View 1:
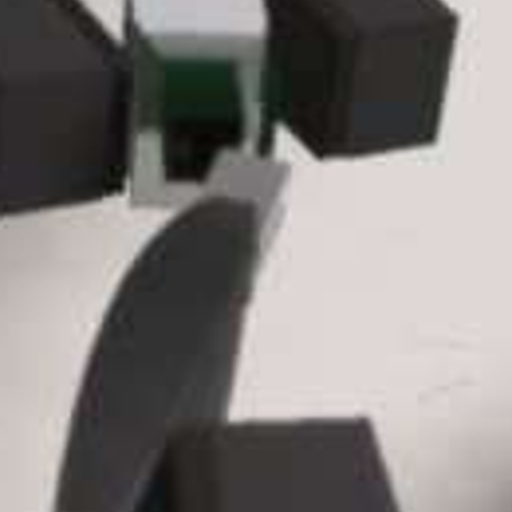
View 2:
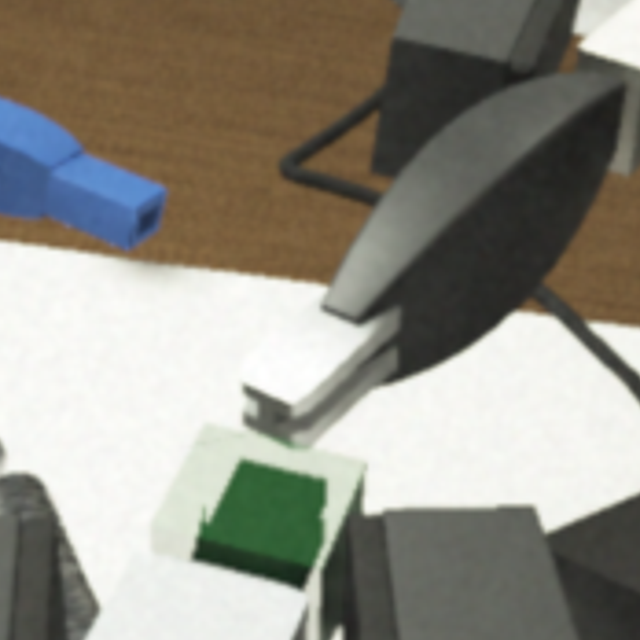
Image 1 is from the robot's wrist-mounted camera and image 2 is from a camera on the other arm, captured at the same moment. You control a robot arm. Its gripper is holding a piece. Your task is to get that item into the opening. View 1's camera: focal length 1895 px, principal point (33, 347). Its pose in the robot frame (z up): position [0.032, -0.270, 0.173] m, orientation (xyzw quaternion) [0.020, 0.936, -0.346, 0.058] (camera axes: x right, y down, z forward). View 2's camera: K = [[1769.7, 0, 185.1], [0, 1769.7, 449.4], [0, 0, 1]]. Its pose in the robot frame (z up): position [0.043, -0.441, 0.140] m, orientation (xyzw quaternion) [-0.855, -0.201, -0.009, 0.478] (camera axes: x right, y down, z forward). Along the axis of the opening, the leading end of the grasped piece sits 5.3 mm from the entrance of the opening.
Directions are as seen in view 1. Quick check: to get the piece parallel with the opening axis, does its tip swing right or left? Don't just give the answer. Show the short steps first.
Tip at (255, 180)
30 mm back along its center line: (128, 468)
If it were straight, that would be at (309, 485)
The difference has a component of 176.9 px left
At about 19.79 px/mm, that's 176.9 / 19.79 = 8.9 mm
Its rear end leans asin(8.9 / 30) = 17° that way, so its tip points right
=> left

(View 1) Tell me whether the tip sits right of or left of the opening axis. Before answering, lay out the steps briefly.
Tip at (255, 180), opening at (204, 151)
Gap along the axis ≈ 5.3 mm
Pushed straight in, it lands at (248, 139)
Its miss has a component of 45.0 px right
Scale that way ≈ 15.34 px/mm
Offset = 45.0 / 15.34 = 2.9 mm
=> right

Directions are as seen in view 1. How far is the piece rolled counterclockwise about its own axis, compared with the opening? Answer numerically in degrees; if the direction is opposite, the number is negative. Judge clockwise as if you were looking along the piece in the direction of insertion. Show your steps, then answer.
Across its tip, its midline runs from (228, 174) to (283, 186)
Matched to the opening, that would run from (228, 175) to (283, 186)
So it's rolled about 2° clockwise
=> -2

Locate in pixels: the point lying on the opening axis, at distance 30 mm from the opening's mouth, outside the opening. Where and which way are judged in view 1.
(243, 434)

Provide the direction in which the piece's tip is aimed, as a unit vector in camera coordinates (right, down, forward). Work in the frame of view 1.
[0.31, -0.56, 0.77]

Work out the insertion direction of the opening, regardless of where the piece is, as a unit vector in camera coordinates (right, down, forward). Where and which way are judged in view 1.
[0.00, -0.58, 0.81]

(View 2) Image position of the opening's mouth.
(283, 500)

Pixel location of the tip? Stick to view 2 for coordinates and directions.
(266, 414)

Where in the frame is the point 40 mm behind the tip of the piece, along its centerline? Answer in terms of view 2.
(605, 111)

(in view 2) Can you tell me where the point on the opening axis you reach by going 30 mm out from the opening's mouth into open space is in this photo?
(425, 197)

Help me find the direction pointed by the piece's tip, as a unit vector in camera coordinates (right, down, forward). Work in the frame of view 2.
[-0.62, 0.54, -0.57]

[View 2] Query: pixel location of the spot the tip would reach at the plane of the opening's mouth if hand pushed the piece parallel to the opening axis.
(235, 475)

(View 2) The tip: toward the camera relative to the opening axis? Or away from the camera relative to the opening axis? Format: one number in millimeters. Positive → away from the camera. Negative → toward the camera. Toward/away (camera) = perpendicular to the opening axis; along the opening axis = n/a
-0.1
